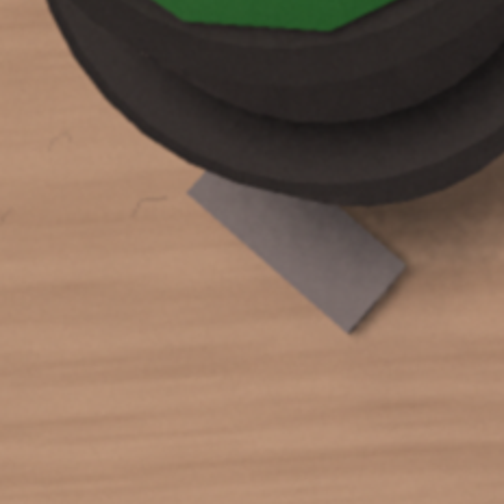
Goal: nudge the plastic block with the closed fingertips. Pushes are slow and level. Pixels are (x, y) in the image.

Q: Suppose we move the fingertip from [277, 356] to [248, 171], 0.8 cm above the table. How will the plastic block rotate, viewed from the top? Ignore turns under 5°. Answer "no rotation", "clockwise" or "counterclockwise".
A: clockwise
